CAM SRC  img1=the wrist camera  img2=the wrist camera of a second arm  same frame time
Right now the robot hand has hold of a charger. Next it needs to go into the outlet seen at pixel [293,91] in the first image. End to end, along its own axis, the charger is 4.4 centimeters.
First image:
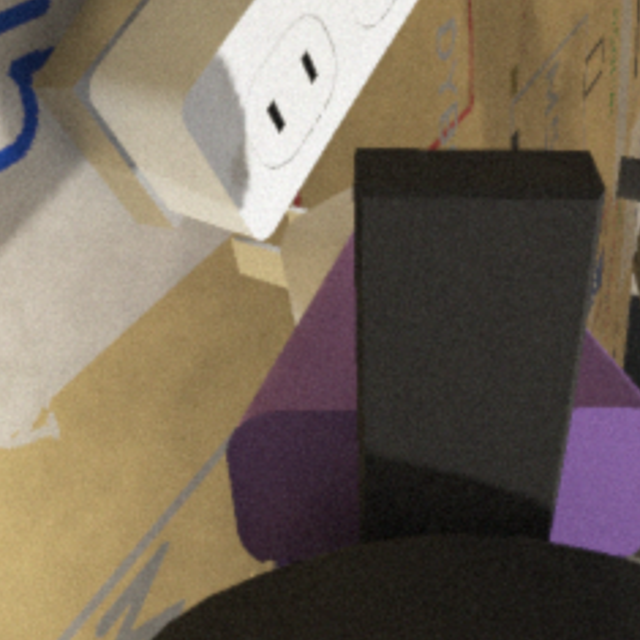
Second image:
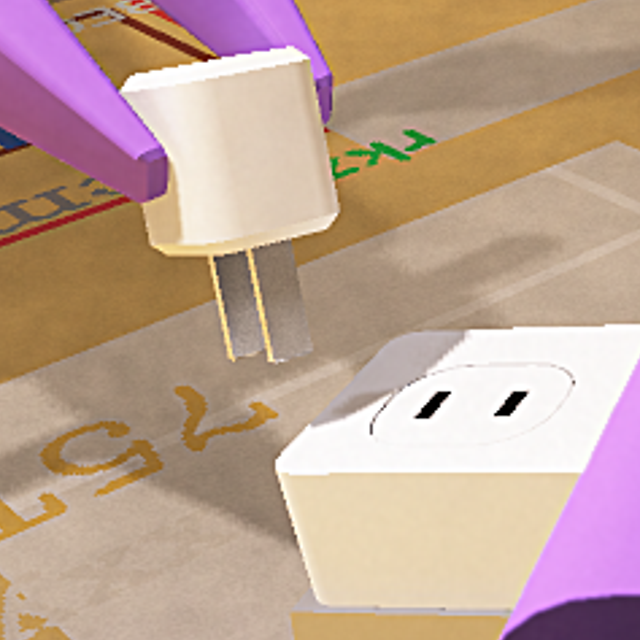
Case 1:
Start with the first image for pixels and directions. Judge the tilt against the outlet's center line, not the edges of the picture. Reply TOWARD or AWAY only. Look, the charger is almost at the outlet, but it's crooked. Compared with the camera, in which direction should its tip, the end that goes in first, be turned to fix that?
TOWARD
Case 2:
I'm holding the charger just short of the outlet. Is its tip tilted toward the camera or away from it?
Away from the camera.
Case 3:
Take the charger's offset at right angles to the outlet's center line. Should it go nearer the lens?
No
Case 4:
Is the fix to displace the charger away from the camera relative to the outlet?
Yes
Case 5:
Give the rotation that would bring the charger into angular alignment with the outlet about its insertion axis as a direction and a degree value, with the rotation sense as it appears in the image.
anticlockwise 28.7 deg
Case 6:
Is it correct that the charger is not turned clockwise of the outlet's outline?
No
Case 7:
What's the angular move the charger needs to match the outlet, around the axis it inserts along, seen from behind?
28.7 degrees counterclockwise
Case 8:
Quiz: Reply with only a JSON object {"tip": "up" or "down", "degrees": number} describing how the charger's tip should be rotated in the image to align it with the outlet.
{"tip": "up", "degrees": 3.2}
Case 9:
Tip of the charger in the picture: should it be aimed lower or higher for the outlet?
higher
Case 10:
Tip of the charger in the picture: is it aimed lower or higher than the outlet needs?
lower
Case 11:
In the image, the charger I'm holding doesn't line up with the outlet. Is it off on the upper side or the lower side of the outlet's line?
lower
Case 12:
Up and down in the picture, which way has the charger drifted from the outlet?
Down
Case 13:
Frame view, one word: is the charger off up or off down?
down
